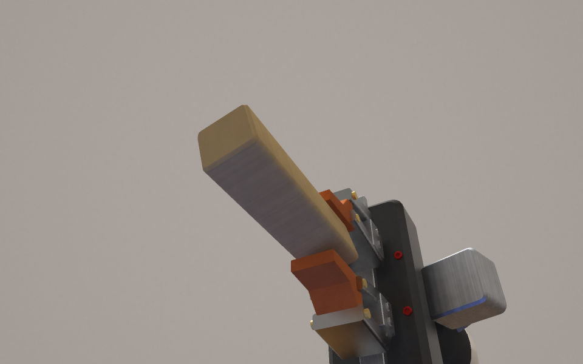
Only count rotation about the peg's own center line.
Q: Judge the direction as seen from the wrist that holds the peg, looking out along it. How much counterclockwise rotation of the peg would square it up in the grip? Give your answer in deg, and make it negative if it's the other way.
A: 15.8
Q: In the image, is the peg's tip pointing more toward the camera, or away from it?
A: Toward
